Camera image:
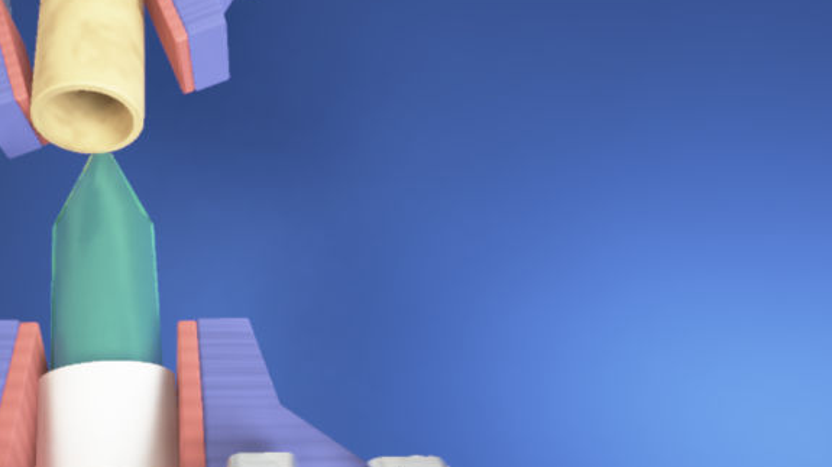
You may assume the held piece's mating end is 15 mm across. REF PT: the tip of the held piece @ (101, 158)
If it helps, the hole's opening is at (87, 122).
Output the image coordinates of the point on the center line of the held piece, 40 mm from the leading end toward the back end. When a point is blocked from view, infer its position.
(108, 407)
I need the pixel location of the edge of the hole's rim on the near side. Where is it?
(88, 90)
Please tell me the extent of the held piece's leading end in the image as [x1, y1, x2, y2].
[90, 151, 113, 165]
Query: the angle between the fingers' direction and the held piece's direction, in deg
23°
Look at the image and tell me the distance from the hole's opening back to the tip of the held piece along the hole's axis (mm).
12.1 mm
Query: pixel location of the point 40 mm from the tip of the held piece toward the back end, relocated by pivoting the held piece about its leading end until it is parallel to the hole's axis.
(92, 411)
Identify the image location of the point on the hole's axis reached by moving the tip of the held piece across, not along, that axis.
(84, 180)
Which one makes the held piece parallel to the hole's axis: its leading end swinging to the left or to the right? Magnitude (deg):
right, 3°
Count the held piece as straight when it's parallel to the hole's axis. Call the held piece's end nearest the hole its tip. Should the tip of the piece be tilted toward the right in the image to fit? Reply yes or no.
yes
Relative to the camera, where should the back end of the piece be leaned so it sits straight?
Away from the camera
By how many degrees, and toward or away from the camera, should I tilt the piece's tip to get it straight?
4 degrees, toward the camera.
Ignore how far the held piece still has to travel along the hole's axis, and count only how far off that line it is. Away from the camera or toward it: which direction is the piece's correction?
Away from the camera.
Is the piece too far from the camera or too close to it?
Too close to the camera, by 6.9 mm.
